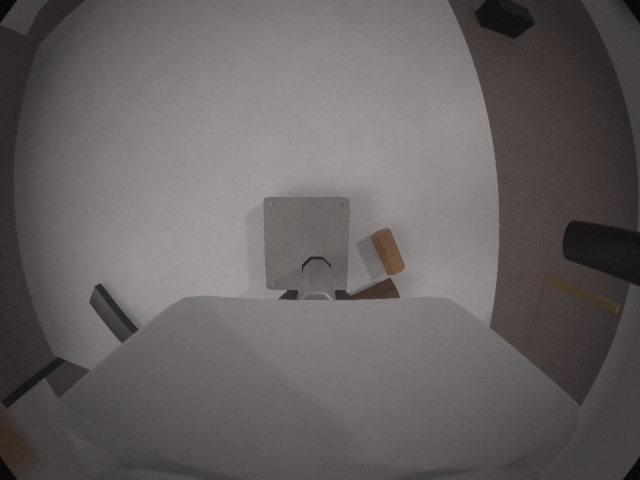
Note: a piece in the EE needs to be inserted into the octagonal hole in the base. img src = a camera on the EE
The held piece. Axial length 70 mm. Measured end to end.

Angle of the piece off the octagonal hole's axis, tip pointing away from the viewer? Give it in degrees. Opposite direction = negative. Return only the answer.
0.0
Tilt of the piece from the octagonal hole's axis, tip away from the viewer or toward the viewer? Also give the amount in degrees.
0.0 degrees
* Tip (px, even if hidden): (317, 272)
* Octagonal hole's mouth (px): (316, 270)
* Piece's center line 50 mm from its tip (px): (316, 296)
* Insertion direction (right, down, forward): [-0.01, -0.16, 0.99]
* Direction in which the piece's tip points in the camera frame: [-0.01, -0.16, 0.99]
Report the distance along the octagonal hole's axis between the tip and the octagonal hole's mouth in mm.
Unclear from this far: probably 0 to 4 mm. A closer look would settle it.
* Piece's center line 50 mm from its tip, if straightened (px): (316, 296)
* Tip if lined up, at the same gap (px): (316, 271)
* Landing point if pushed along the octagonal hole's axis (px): (317, 271)
